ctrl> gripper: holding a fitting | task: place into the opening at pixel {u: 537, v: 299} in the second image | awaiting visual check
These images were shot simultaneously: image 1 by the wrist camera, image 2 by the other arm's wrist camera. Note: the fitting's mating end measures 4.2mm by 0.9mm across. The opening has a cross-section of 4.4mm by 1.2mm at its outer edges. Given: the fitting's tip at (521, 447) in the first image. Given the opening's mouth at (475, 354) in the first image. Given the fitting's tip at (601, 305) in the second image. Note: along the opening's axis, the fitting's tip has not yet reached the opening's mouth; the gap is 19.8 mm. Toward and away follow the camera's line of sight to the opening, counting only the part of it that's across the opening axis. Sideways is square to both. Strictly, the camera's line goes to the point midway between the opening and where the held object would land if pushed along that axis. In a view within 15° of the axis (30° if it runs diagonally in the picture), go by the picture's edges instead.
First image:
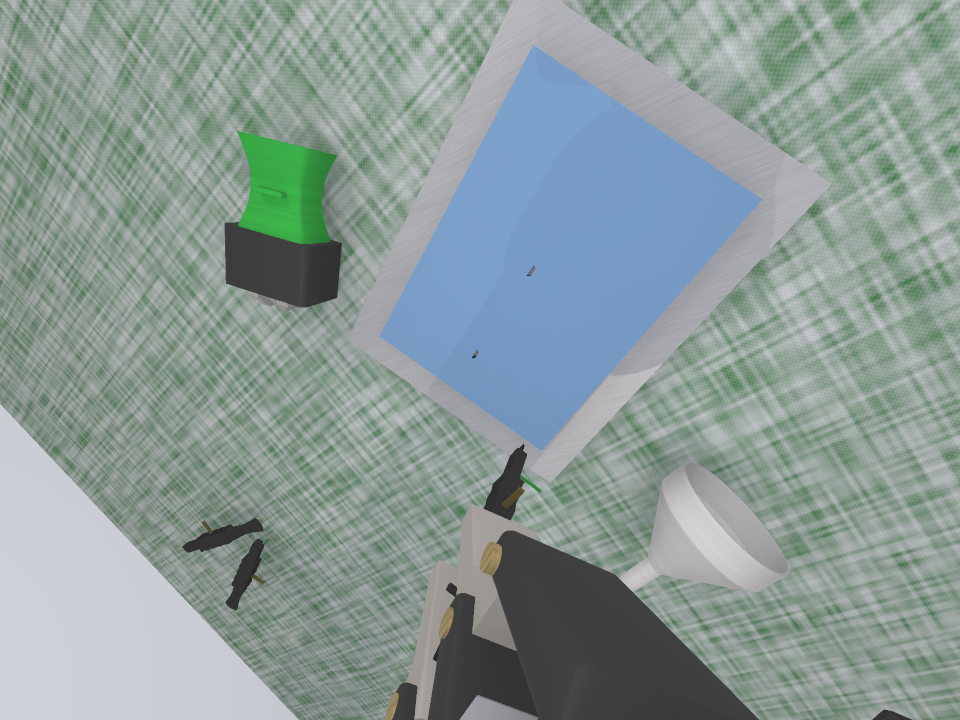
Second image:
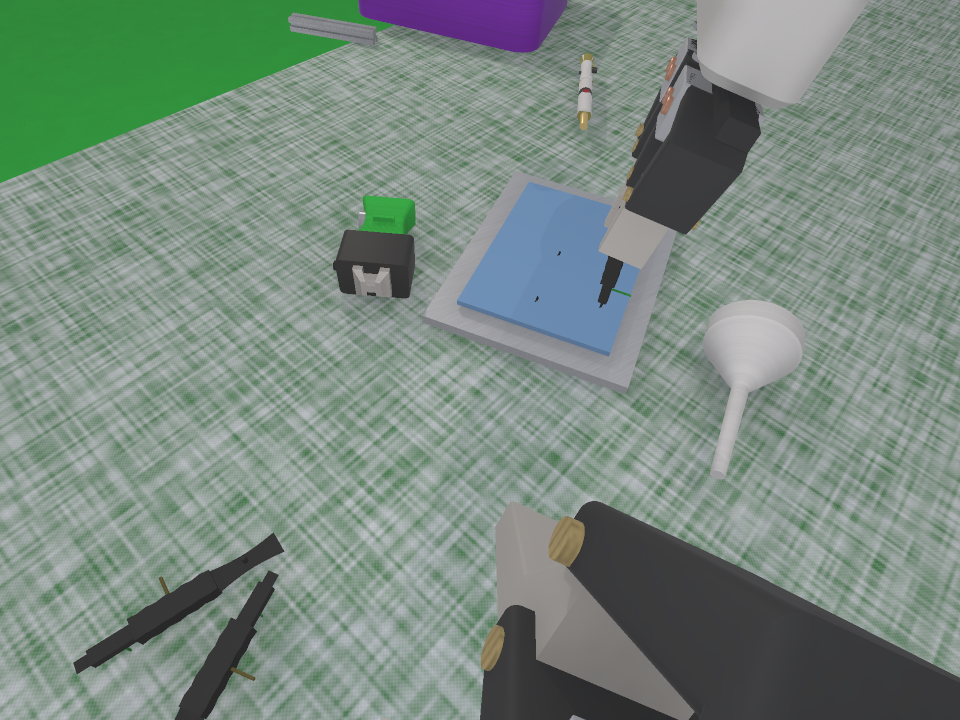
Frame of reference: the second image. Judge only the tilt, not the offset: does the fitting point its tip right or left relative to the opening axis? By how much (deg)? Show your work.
Tip at (601, 305)
20 mm back along its center line: (610, 276)
If it were straight, that would be at (612, 272)
The difference has a component of 0.6 px left
At about 2.4 px/mm, that's 0.6 / 2.4 = 0.2 mm
Its tail end leans asin(0.2 / 20) = 1° that way, so its tip points right
Final answer: Right, 1°
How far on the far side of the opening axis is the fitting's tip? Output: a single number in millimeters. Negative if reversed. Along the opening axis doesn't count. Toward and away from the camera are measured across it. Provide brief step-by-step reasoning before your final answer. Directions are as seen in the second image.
The second image: tip at (601, 305), opening at (537, 299)
The first image: tip at (521, 447), opening at (475, 354)
Let g be the gap along the axis, d the offset away from the second image's camera, and s the offset to the right in the second image
s ≈ 30.1 mm
In the second image it looks 2.6 mm out along the axis: 0.7 g + 0.71 d - 0.05 s = 2.6
In the first image it looks 14.1 mm out along the axis: 0.41 g - 0.89 d - 0.2 s = 14.1
Solving: g = 19.6 mm, d = -13.6 mm
Final answer: -13.6
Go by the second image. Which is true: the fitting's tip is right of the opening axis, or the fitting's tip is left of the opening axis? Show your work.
Tip at (601, 305), opening at (537, 299)
Gap along the axis ≈ 19.8 mm
Pushed straight in, it lands at (592, 333)
Its miss has a component of 62.0 px right
Scale that way ≈ 2.06 px/mm
Offset = 62.0 / 2.06 = 30.1 mm
Final answer: Right
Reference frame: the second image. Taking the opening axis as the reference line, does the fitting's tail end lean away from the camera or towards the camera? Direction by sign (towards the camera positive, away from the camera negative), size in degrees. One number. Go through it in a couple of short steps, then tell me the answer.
If it were straight, the fitting would be seen about 45° from end-on
It's seen about 39° from end-on
Its tail end leans 45 - 39 = 6° towards the camera, so its tip points away from the camera
Final answer: 6
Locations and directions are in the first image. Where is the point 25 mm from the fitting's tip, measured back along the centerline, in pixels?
(502, 499)
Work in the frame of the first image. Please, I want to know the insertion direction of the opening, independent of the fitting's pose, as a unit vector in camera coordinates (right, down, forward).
[0.26, -0.32, 0.91]
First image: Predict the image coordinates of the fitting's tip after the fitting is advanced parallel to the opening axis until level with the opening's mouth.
(529, 420)
